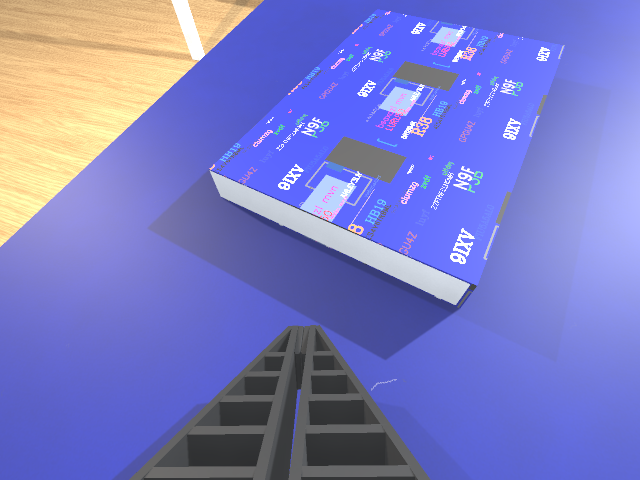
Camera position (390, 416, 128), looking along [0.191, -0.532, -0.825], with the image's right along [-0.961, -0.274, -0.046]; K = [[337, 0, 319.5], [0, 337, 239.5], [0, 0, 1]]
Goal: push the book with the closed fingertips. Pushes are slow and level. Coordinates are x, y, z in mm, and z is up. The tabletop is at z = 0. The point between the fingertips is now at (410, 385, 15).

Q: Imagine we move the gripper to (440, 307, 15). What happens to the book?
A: It slides, and turns clockwise by about 10° (seen from above).

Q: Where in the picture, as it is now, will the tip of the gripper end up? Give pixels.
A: (294, 168)

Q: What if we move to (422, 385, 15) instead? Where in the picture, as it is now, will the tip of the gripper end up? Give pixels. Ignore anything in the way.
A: (271, 333)

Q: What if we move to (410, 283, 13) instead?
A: (366, 147)
